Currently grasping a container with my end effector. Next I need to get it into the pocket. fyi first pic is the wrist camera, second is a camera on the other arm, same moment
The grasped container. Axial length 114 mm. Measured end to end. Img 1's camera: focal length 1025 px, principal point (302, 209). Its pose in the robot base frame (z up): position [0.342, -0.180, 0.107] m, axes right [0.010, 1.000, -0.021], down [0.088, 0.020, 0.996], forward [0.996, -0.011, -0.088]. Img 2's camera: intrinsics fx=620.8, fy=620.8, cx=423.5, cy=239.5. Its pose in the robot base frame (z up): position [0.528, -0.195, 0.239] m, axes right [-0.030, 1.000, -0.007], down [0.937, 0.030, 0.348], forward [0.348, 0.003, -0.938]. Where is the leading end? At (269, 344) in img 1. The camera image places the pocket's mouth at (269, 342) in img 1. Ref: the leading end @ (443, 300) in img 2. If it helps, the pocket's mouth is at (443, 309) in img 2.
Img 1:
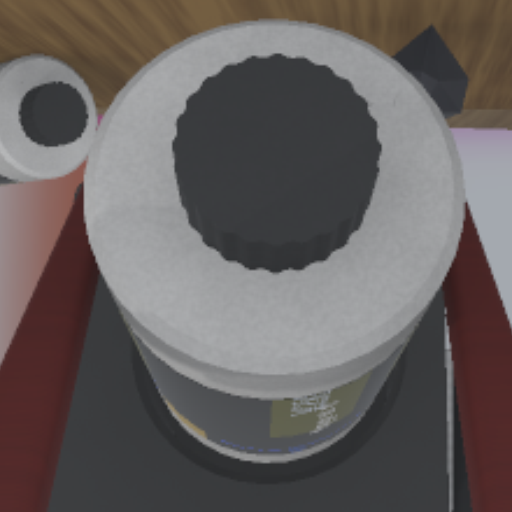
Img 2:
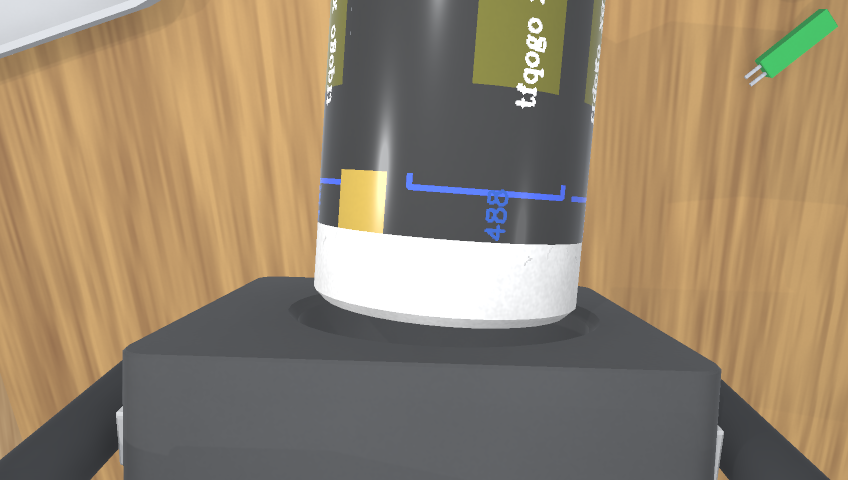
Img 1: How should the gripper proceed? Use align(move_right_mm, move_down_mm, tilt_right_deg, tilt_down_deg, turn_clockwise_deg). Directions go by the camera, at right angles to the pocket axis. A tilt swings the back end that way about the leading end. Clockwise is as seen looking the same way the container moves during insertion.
align(0.0, -0.9, -2, 0, 0)
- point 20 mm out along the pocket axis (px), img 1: (266, 321)
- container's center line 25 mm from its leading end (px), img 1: (270, 317)
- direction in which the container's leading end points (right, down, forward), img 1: [-0.04, 0.35, 0.94]
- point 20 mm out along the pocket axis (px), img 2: (446, 217)
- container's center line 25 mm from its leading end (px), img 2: (452, 184)
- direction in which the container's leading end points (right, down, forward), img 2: [-0.07, 0.99, 0.08]
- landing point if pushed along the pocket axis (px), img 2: (443, 309)
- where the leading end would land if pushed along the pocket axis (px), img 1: (269, 346)

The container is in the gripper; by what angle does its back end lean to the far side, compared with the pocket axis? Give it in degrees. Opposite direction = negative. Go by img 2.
0
